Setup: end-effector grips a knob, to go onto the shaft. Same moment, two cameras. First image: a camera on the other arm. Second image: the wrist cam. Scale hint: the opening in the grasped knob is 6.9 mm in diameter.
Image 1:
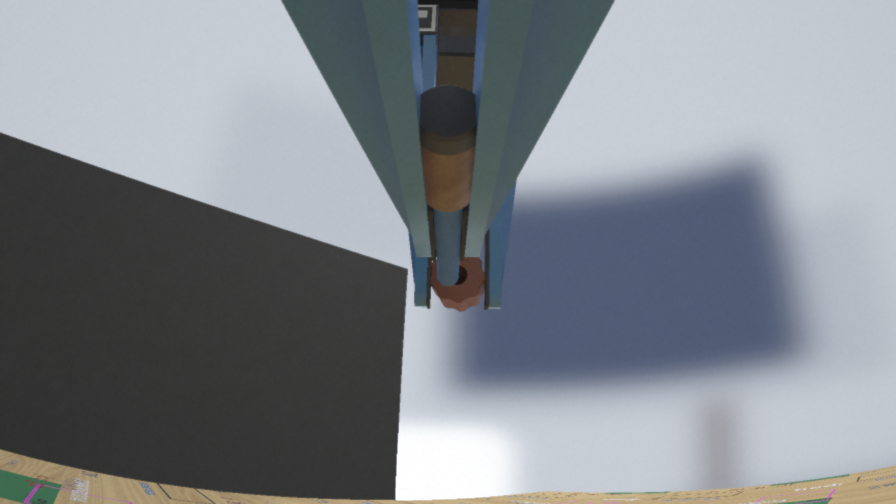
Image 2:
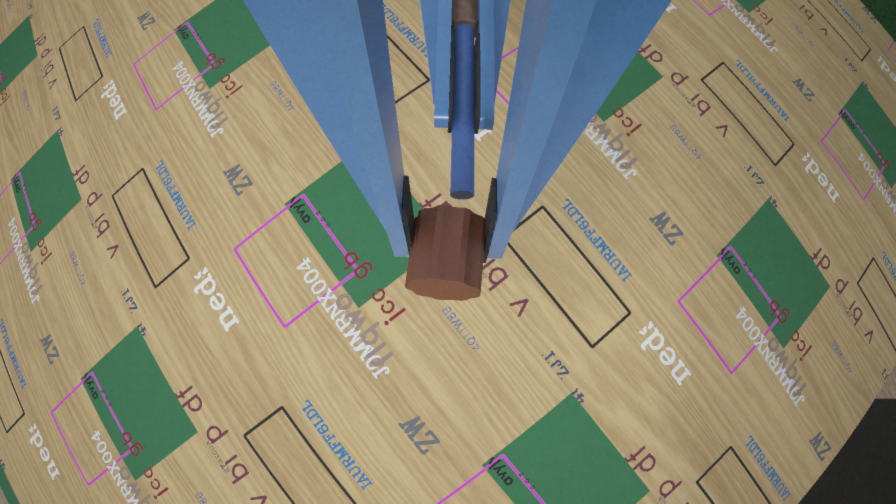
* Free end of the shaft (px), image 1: (448, 276)
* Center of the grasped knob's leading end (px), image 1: (457, 274)
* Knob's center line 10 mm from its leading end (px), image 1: (458, 281)
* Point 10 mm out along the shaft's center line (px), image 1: (448, 285)
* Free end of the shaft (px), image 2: (462, 195)
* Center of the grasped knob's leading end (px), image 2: (450, 220)
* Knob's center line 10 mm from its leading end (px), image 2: (446, 256)
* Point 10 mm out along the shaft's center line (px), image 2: (461, 230)
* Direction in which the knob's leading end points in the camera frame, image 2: [0.10, -0.93, 0.35]
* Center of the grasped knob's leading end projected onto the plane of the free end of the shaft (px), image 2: (451, 190)
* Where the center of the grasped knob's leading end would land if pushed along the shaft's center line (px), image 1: (457, 266)
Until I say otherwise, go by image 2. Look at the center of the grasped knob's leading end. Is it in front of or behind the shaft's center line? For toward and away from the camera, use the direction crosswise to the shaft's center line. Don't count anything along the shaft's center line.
In front
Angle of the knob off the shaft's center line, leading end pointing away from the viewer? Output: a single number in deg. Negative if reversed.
5.0
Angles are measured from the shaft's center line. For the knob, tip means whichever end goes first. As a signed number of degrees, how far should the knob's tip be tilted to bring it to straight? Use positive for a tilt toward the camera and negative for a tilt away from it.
+5.0°
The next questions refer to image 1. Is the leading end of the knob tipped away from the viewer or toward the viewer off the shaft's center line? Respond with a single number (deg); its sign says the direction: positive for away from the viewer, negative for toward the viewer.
-5.0
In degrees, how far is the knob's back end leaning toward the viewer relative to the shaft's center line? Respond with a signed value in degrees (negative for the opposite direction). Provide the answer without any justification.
-5.0
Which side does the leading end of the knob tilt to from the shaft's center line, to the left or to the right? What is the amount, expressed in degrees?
Left, 4.4 deg
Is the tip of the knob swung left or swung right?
It's swung left.
